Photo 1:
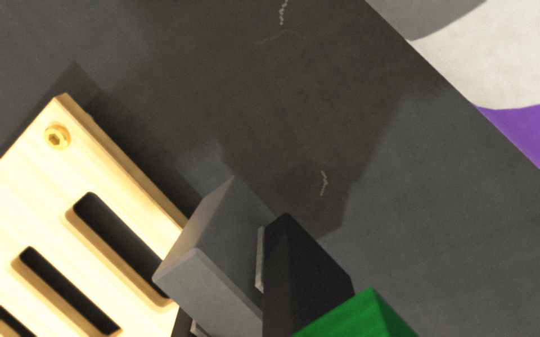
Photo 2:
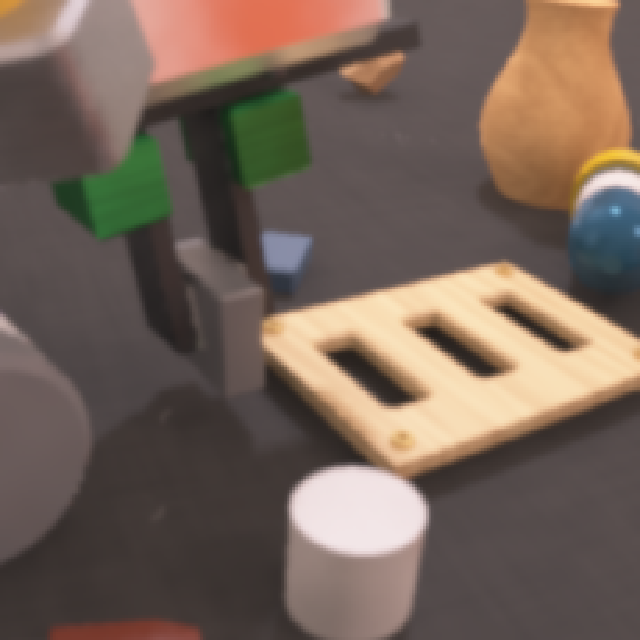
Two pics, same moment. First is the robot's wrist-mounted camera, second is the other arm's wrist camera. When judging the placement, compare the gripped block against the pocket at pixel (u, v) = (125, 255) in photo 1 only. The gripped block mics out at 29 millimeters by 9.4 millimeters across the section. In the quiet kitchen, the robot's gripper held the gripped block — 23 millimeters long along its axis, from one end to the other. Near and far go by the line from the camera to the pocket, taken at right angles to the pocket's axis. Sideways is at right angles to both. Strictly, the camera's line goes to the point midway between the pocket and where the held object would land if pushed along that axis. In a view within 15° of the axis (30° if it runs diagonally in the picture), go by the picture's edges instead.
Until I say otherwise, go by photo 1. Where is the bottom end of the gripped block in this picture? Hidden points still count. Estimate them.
[270, 240]
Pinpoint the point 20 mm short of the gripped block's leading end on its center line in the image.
[248, 319]
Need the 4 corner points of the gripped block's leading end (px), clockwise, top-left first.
[205, 199], [237, 176], [331, 280], [299, 298]
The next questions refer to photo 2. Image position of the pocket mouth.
[369, 367]
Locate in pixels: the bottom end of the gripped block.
[214, 363]
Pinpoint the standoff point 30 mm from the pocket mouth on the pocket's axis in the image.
[381, 241]
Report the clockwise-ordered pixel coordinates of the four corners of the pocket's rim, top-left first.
[310, 341], [352, 330], [433, 394], [389, 408]
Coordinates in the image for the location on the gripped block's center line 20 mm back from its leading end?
[210, 279]
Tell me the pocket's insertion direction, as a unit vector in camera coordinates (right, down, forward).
[-0.04, 0.90, 0.43]
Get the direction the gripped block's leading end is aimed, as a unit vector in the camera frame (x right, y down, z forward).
[0.01, 0.90, 0.44]
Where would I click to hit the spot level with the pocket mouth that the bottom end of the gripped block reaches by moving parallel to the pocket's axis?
[214, 369]
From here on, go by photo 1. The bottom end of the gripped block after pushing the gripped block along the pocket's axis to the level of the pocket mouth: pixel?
[271, 236]
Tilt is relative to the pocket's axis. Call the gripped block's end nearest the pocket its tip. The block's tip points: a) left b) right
a
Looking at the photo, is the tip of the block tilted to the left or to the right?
To the left.
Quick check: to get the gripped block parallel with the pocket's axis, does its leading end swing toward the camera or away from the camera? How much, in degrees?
toward, 2.1°
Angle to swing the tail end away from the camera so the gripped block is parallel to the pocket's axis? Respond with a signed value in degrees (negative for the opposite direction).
2.1
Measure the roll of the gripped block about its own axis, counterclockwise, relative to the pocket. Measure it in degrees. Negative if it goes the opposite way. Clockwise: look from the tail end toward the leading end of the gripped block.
0.0
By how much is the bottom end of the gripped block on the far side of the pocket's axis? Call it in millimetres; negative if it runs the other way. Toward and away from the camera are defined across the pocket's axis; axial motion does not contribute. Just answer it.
-24.7
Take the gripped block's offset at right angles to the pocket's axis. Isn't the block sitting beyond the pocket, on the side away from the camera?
No
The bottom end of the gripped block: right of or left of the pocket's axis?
right
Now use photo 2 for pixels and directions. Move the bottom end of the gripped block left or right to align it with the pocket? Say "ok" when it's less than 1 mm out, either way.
right
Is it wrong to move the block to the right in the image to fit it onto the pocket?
No
